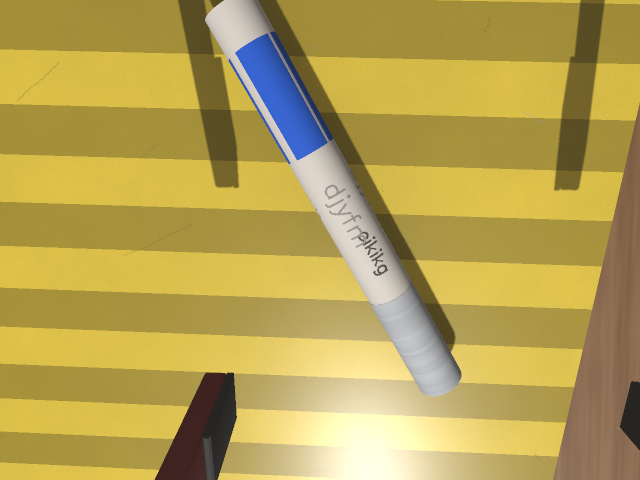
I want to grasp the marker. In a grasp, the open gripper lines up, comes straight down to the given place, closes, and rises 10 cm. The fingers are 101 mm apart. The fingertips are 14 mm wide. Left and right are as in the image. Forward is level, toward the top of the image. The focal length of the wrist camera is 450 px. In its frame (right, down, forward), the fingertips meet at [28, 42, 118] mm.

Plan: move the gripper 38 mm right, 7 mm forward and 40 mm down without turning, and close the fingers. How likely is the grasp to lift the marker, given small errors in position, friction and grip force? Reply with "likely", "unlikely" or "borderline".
unlikely

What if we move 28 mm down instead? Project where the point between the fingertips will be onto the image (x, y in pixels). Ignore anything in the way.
[410, 343]

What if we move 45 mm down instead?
[402, 318]

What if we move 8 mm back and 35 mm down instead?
[405, 352]

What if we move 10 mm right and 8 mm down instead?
[457, 382]
